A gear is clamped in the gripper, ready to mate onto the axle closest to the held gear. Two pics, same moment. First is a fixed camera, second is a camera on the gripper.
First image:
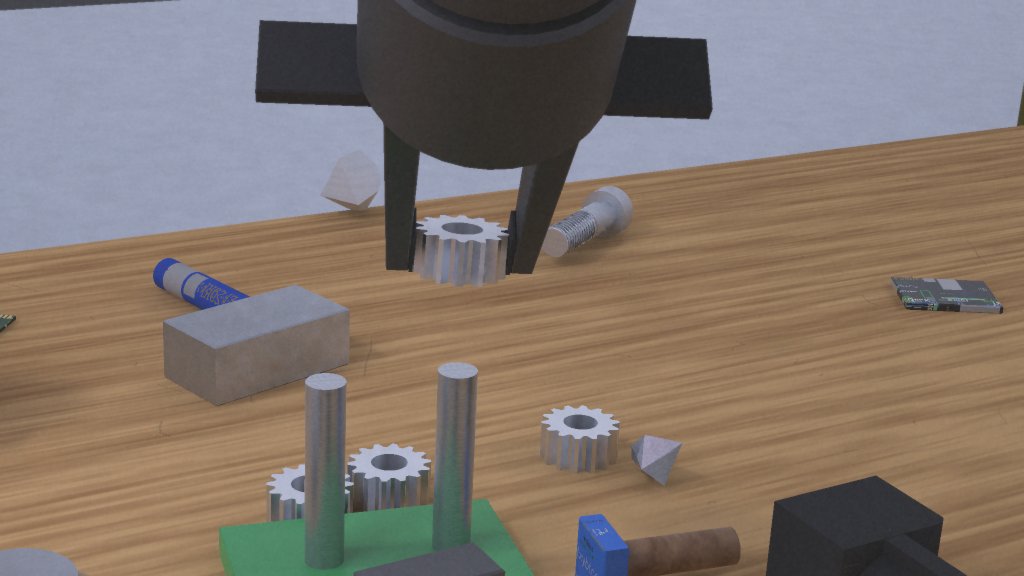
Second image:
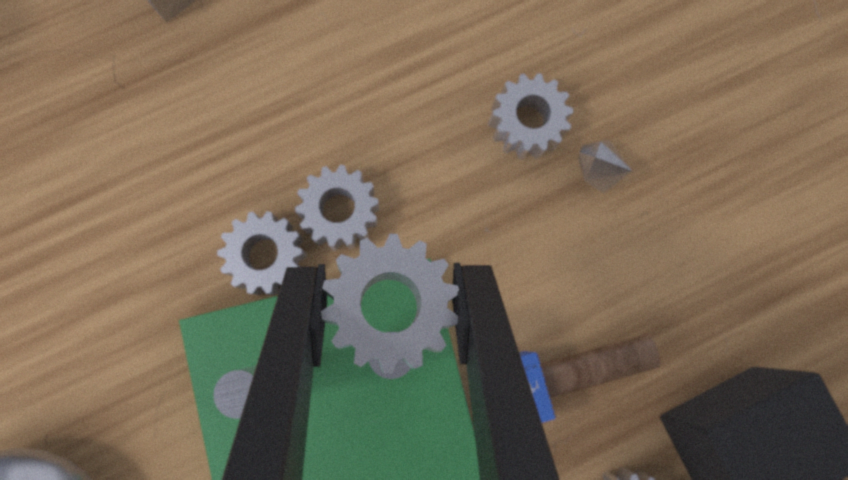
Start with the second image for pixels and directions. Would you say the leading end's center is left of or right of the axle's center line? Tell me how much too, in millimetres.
0 mm
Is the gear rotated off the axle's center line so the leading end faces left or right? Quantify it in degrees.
left, 2°
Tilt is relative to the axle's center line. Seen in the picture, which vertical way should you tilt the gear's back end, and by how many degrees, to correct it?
Down, 2°
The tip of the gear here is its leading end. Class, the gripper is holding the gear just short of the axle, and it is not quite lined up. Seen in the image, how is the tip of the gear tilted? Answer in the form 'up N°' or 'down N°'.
down 2°
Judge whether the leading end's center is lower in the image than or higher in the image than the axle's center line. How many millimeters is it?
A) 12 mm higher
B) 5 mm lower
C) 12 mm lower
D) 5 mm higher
A
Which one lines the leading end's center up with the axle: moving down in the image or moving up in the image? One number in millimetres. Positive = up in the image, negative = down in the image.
-12
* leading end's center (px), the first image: (458, 271)
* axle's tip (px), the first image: (457, 370)
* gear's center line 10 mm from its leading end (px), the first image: (461, 241)
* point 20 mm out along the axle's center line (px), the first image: (460, 310)
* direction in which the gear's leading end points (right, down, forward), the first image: [-0.09, 0.95, 0.31]
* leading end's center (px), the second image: (388, 307)
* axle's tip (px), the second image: (391, 355)
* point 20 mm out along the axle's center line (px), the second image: (390, 357)
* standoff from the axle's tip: 28 mm
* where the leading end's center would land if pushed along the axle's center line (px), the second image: (390, 311)
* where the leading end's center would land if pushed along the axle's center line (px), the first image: (455, 355)
